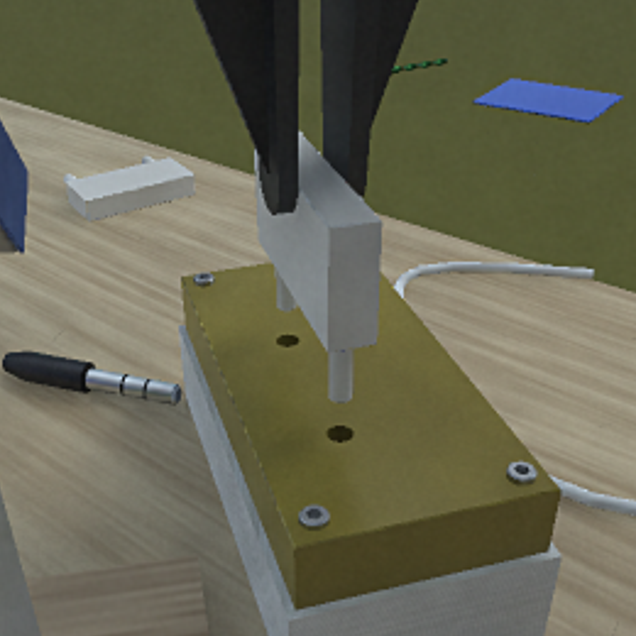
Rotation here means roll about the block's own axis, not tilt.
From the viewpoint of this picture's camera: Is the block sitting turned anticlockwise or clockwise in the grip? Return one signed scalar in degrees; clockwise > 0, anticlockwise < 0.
0.0
